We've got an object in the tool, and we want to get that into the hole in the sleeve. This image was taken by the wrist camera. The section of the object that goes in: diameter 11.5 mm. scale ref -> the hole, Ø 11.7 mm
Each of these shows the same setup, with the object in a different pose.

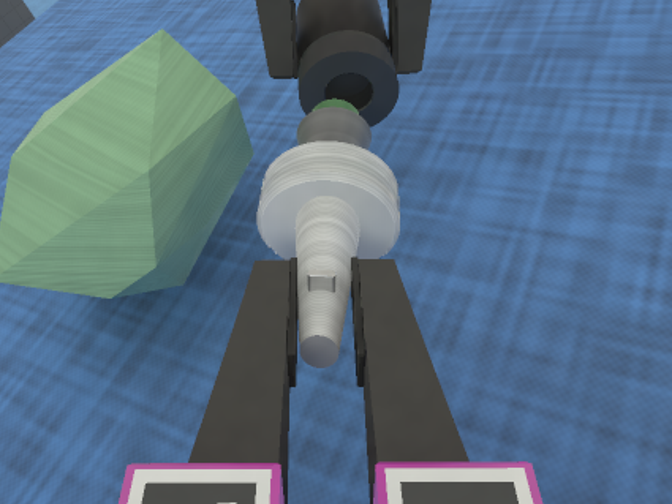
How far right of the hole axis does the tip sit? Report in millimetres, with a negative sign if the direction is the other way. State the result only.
-3.9
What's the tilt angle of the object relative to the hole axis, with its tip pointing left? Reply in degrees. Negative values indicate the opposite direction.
-6
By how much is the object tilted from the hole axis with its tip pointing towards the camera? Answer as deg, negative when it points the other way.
-1
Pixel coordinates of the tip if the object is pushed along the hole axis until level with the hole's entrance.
[332, 92]

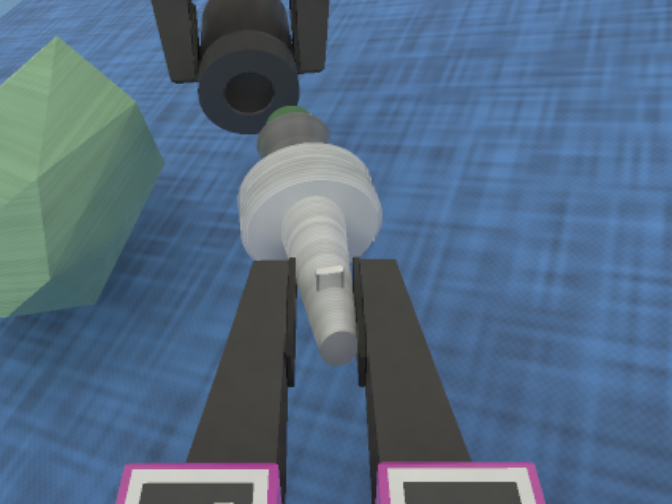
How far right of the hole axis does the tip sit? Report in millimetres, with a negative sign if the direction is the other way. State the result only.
+8.8
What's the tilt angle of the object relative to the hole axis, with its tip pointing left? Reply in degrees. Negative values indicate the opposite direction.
+3
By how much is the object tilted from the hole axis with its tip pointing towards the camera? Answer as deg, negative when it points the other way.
0
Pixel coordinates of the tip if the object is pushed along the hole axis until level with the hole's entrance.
[286, 101]
